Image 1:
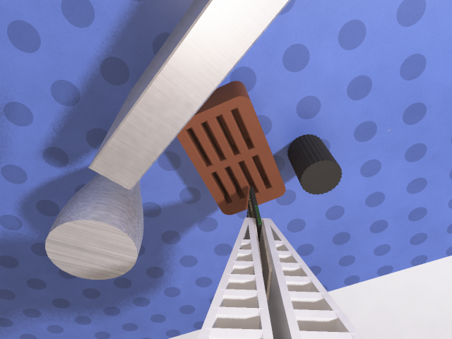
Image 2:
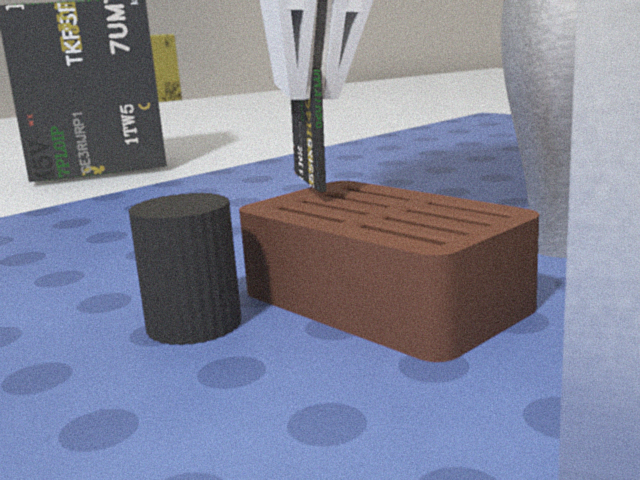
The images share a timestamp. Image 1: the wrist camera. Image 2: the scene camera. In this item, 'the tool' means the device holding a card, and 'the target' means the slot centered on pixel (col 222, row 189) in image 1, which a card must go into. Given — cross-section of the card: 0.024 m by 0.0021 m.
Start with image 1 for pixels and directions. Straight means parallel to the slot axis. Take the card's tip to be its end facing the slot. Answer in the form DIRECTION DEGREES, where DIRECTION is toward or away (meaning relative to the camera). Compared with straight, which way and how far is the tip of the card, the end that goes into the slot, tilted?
away 2

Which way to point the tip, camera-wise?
Toward the camera.

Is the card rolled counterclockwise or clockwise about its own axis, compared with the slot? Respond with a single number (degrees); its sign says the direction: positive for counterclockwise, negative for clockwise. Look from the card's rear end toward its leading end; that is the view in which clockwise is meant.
-26

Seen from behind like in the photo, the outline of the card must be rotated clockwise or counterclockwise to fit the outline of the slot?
counterclockwise

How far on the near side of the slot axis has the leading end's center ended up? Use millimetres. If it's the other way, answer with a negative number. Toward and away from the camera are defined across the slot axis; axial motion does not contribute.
-11

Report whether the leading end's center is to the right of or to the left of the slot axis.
Right

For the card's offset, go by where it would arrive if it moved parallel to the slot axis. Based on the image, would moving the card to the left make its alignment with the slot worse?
No
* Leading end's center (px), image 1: (249, 203)
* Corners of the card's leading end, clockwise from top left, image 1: (249, 186), (253, 186), (249, 218), (246, 218)
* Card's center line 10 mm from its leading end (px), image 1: (252, 213)
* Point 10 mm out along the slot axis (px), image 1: (223, 199)
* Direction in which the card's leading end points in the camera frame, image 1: [-0.07, -0.53, 0.84]
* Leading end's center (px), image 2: (309, 182)
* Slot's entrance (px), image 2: (376, 192)
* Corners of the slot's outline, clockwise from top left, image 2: (340, 188), (348, 186), (415, 197), (407, 200)
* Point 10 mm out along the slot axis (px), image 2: (375, 157)
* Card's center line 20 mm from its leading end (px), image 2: (306, 111)
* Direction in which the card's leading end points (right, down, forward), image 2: [0.04, 0.95, 0.32]
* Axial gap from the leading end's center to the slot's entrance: 4 mm
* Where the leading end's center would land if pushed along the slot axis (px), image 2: (310, 194)
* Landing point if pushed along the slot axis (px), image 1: (249, 199)
